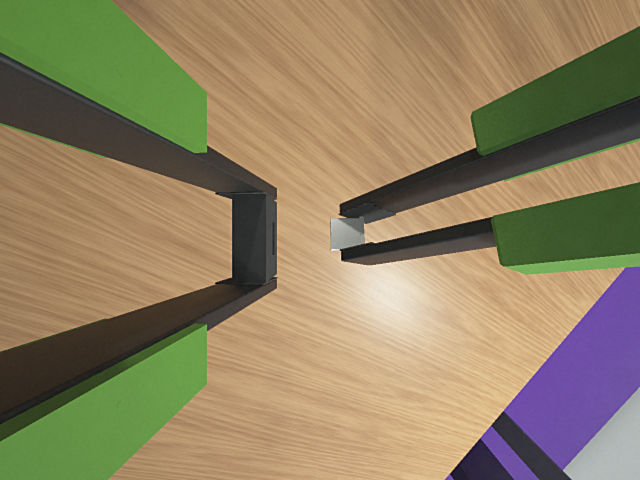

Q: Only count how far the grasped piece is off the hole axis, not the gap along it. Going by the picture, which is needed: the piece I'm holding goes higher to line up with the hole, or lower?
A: lower
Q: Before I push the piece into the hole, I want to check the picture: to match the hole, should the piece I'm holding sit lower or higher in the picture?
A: lower
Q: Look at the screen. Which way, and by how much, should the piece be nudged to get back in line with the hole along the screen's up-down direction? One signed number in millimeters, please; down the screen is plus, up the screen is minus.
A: +2 mm
